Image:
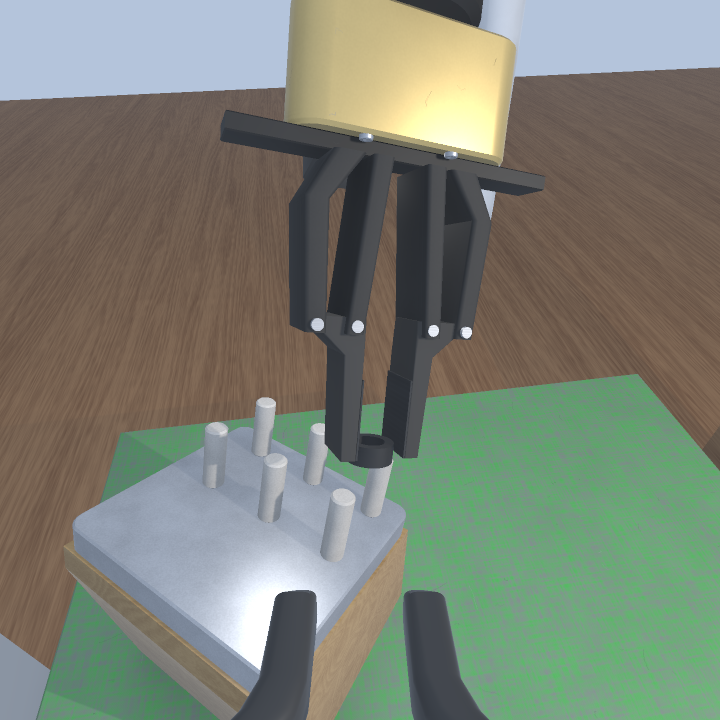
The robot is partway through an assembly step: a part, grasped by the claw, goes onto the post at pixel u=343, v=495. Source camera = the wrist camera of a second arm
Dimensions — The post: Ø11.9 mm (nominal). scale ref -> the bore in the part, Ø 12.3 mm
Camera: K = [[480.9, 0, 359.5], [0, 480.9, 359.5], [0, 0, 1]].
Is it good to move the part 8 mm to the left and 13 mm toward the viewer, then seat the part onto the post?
Not yet. That move goes the wrong way. Swing the part's tail end 6.5° to the right and 14.6° toward the viewer, pivoting on its leading end. Move the part 8 mm to the left and 13 mm away from the viewer. Then push it straight on.
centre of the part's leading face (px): (368, 459)
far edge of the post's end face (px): (345, 488)
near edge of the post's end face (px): (341, 502)
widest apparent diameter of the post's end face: 21 px
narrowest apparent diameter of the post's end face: 14 px
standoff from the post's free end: 31 mm
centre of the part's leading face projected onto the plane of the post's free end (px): (355, 517)
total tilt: 16.0°
